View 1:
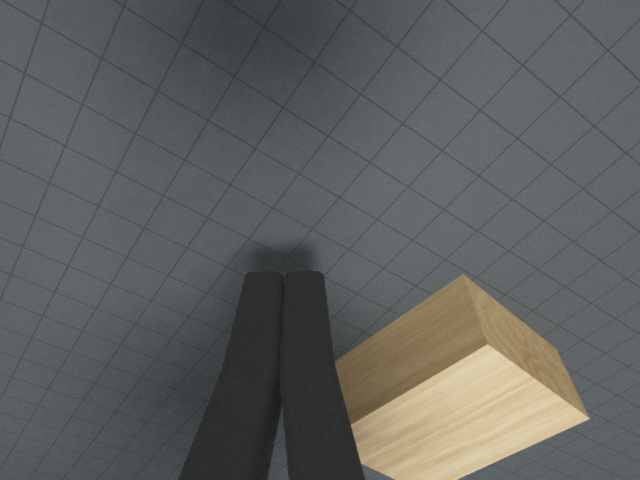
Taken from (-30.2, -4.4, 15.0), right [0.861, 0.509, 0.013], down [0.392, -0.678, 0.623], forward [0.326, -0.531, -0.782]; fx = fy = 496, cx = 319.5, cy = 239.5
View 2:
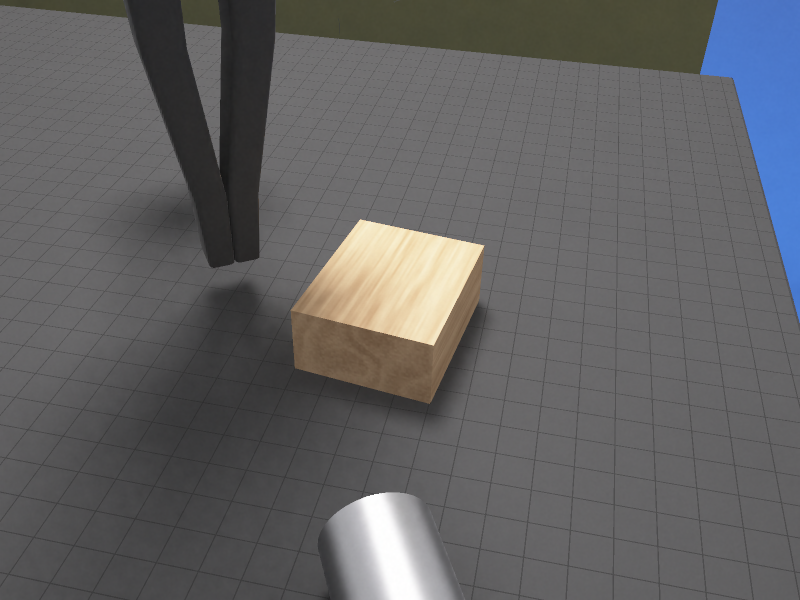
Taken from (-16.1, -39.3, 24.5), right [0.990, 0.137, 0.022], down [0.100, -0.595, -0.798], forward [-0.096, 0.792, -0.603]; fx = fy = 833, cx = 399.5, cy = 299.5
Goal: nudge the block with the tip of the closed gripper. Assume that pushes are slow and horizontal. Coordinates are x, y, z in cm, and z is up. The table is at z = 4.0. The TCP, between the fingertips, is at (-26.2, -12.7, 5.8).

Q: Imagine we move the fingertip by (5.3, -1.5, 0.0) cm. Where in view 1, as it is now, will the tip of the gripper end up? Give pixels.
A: (413, 386)

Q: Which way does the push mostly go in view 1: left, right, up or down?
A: right

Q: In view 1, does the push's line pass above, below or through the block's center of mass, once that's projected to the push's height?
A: Through it

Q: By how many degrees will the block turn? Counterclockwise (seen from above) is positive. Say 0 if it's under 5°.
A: 0
